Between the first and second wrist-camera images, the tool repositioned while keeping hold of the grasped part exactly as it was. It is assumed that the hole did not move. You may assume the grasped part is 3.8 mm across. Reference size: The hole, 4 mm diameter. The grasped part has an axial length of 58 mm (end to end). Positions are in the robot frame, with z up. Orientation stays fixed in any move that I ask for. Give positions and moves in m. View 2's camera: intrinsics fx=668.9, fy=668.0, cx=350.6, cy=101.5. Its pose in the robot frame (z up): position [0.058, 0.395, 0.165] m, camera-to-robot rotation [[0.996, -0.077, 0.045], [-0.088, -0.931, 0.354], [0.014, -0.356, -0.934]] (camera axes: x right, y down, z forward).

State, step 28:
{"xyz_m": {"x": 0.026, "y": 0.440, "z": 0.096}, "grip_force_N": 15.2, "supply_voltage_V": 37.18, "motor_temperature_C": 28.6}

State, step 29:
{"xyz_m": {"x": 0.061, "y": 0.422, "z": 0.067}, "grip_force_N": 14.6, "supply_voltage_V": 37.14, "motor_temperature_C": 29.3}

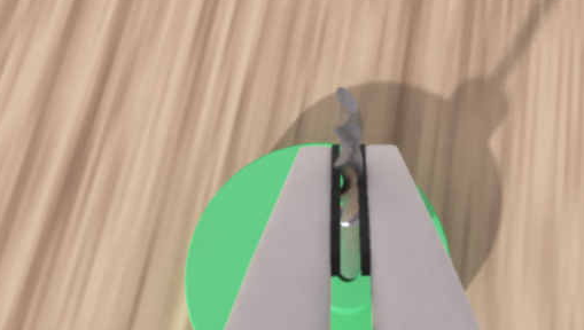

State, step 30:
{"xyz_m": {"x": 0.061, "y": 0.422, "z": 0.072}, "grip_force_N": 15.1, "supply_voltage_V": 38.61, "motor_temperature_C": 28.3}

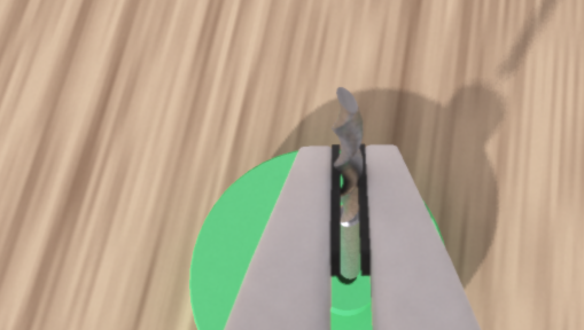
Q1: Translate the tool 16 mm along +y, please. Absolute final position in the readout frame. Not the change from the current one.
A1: {"x": 0.061, "y": 0.438, "z": 0.072}
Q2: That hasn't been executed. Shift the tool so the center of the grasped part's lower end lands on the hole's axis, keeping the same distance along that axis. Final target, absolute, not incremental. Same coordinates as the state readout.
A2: {"x": 0.061, "y": 0.422, "z": 0.072}
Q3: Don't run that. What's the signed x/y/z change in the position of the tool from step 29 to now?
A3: {"x": 0.000, "y": 0.000, "z": 0.005}
